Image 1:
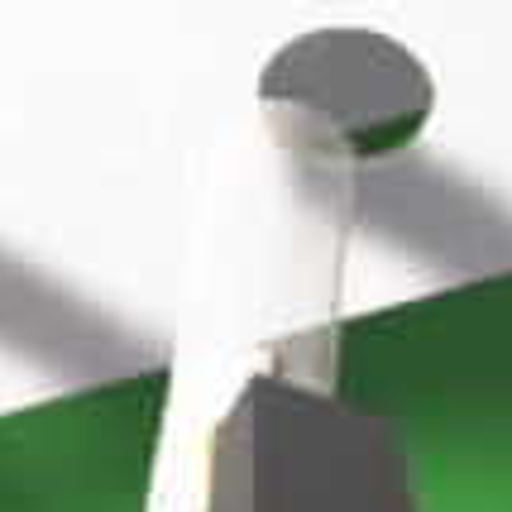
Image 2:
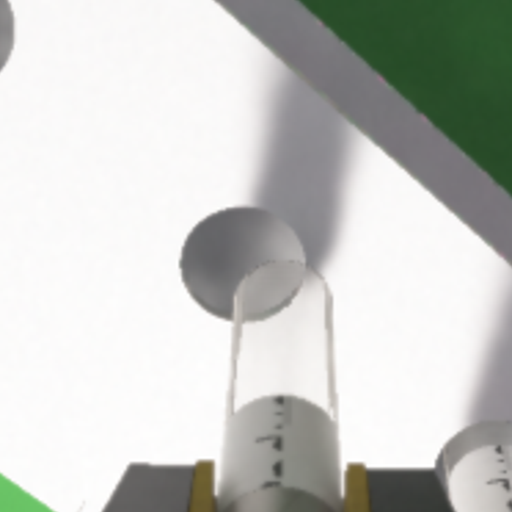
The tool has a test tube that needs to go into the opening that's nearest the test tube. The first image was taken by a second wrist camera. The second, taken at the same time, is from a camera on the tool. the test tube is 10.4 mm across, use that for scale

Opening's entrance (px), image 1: (346, 101)
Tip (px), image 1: (284, 152)
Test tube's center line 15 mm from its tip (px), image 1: (267, 279)
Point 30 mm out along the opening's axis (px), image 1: (319, 367)
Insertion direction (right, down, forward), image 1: [0.11, -0.53, 0.84]
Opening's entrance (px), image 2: (242, 266)
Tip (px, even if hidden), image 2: (283, 301)
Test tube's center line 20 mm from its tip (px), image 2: (281, 396)
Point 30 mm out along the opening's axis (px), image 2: (230, 409)
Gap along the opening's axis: 3 mm
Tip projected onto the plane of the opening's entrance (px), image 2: (284, 290)
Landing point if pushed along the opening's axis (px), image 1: (287, 130)
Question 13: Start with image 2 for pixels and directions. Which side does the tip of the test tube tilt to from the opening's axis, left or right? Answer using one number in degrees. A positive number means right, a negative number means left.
0
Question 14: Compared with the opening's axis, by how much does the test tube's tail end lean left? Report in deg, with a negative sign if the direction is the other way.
0
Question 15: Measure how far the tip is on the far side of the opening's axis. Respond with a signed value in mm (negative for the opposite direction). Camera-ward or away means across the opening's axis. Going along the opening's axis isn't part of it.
3
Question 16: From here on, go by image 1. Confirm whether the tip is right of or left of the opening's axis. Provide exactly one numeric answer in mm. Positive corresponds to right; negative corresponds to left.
-4
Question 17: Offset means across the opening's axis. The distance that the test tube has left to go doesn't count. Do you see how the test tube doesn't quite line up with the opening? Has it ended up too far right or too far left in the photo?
It's ended up too far left.
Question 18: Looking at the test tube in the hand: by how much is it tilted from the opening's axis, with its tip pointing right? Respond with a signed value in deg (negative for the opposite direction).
0
